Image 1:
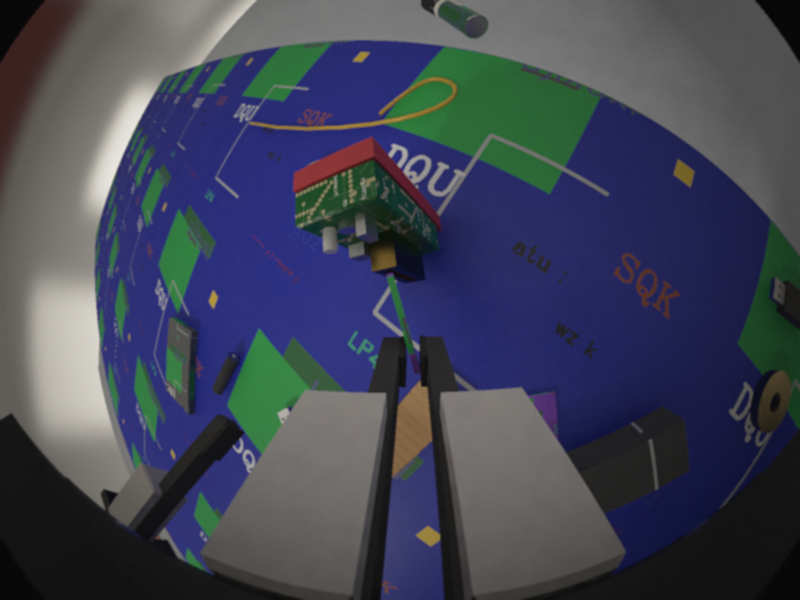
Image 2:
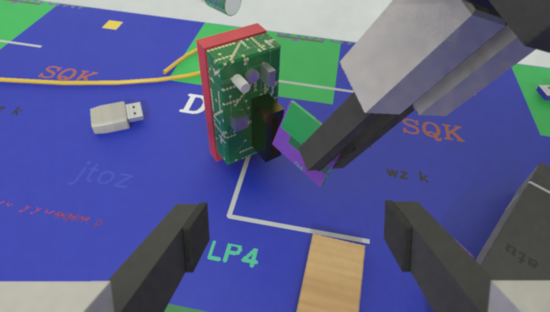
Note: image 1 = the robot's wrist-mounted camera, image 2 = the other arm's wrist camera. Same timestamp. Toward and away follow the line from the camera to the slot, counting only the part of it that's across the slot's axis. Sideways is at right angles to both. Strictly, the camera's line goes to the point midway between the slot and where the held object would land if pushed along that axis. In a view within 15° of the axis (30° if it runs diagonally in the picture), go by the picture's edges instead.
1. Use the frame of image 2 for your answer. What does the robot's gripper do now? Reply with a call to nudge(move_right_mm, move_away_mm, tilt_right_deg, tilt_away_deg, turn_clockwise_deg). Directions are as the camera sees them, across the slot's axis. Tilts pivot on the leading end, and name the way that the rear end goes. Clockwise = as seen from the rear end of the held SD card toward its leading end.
nudge(-7.2, 9.8, -6, -7, -21)
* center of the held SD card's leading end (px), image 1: (392, 281)
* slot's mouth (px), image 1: (401, 276)
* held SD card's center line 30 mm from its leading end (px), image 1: (415, 364)
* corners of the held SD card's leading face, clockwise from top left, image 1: (385, 274), (392, 272), (396, 286), (391, 288)
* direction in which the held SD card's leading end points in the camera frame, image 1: [-0.28, -0.95, 0.15]
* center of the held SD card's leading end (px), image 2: (282, 122)
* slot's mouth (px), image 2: (274, 137)
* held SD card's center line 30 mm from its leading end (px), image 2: (329, 162)
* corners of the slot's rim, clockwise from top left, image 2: (272, 118), (278, 116), (276, 153), (270, 156)
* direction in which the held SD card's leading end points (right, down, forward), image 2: [-0.66, -0.60, 0.45]
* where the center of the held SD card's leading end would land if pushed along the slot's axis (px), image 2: (277, 117)
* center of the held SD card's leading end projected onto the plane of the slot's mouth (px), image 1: (390, 270)
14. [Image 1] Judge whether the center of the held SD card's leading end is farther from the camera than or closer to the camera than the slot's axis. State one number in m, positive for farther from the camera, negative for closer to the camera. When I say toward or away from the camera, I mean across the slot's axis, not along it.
-0.0116
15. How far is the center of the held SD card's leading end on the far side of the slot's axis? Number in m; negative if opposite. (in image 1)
-0.0116
